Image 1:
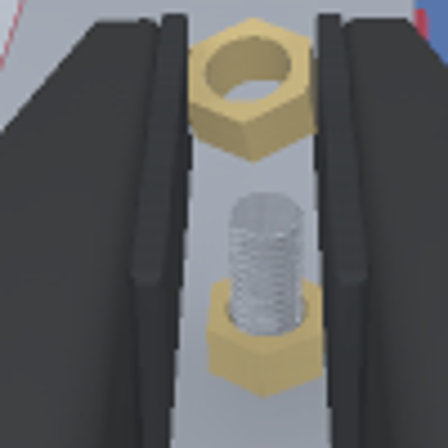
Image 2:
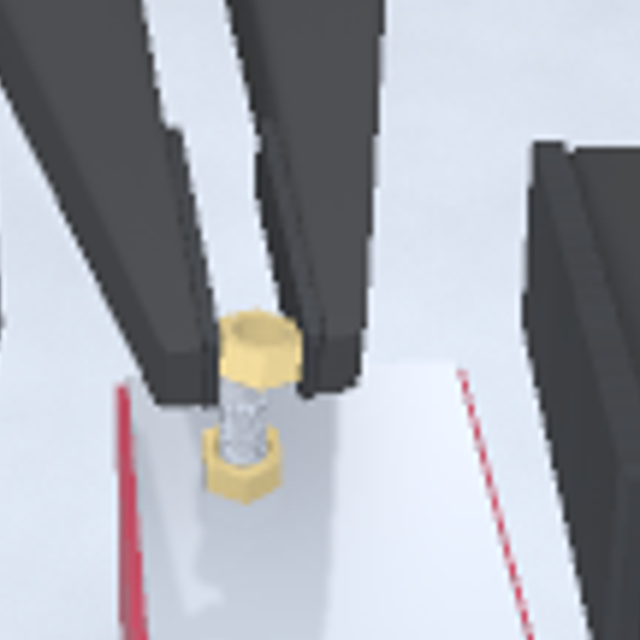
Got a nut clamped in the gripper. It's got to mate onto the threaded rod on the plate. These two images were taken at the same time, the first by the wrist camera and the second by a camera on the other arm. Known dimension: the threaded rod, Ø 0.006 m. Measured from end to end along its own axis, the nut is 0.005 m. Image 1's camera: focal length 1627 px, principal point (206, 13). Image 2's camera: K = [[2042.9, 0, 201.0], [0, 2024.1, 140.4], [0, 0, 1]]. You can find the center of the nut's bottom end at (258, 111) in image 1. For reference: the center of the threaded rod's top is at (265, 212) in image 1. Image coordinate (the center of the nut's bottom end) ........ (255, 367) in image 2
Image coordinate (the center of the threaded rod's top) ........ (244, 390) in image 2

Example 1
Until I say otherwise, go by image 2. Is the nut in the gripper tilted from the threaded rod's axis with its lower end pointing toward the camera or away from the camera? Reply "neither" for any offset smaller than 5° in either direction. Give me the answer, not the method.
toward
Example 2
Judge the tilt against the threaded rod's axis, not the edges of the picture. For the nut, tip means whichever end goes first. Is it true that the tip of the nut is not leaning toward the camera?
No
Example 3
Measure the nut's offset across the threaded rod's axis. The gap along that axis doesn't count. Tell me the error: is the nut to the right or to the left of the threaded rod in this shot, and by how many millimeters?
To the right, 1.2 millimeters
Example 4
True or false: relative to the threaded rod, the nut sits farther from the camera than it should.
False
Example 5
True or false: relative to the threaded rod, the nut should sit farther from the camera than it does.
True
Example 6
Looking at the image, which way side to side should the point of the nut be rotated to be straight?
Right
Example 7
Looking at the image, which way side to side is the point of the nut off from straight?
Left
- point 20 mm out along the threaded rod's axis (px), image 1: (263, 2)
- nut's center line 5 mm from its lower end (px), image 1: (247, 69)
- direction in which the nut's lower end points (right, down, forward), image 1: [0.18, 0.69, 0.70]
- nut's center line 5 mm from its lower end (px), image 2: (261, 332)
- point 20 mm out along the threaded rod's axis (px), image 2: (248, 270)
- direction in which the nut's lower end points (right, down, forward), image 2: [-0.13, 0.90, 0.41]
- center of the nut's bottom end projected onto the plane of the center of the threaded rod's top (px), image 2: (253, 410)
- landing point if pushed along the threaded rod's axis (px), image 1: (259, 184)
